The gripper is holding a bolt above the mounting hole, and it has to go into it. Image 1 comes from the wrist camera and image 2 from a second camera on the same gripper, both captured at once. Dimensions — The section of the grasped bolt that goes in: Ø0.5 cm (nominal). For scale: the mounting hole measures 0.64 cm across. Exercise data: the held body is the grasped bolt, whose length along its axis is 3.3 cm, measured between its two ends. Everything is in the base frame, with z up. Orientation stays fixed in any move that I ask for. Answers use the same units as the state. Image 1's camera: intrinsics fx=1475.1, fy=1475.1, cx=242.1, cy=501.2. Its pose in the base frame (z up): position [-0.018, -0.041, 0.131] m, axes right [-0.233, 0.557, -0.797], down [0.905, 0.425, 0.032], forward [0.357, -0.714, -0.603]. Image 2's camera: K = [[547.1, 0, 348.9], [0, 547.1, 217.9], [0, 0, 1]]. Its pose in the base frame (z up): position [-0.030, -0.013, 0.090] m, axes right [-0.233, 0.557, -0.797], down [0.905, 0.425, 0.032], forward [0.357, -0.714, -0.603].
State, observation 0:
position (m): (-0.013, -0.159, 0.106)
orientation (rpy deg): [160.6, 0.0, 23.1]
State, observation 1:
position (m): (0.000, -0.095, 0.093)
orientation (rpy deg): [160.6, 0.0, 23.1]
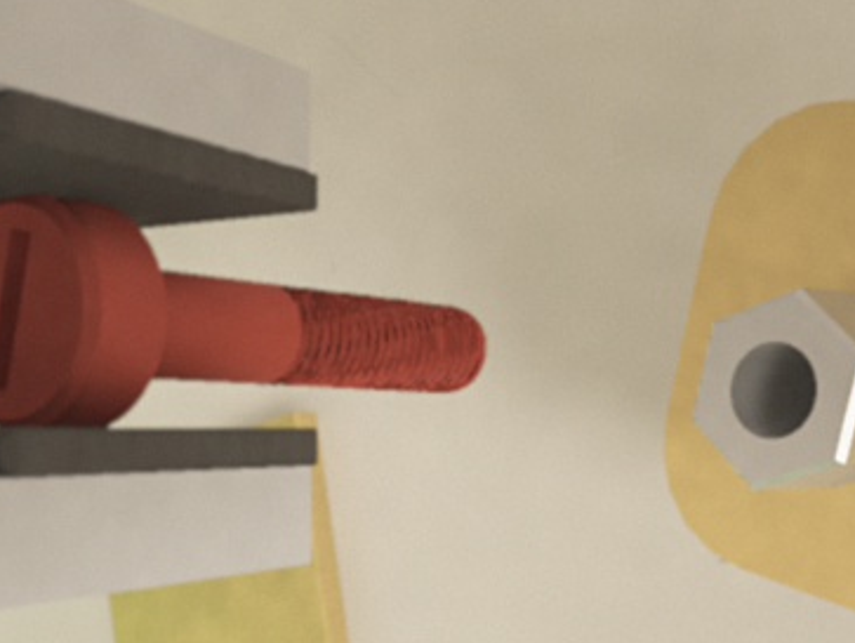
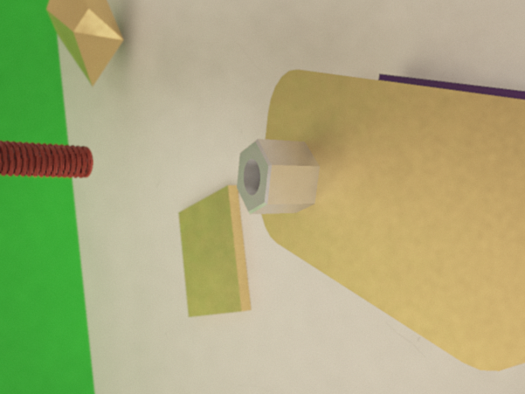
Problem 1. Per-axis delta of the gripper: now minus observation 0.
(0.013, 0.064, -0.013)

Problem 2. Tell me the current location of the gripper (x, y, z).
(0.000, -0.095, 0.093)

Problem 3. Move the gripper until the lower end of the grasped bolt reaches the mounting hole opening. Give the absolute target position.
(0.000, -0.091, 0.067)
